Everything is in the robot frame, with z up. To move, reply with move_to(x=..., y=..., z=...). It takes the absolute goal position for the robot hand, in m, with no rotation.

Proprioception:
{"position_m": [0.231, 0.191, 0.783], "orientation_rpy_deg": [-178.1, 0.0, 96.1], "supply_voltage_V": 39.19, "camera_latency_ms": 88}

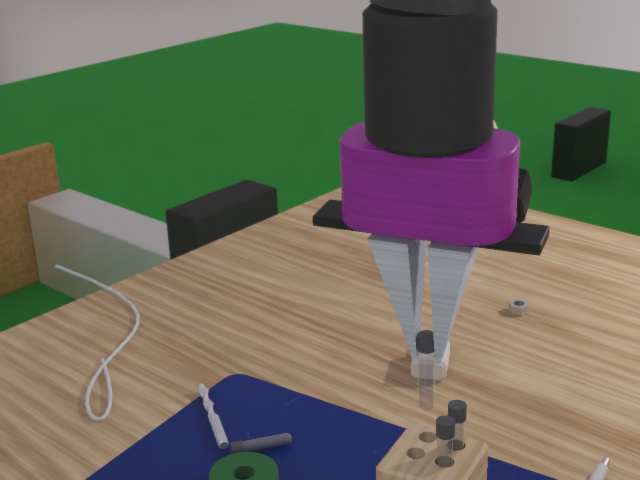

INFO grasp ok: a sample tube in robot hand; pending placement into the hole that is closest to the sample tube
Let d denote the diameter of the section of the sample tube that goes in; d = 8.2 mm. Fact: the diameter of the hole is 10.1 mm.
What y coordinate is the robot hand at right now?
0.191
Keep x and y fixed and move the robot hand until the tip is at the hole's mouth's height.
move_to(x=0.231, y=0.191, z=0.763)
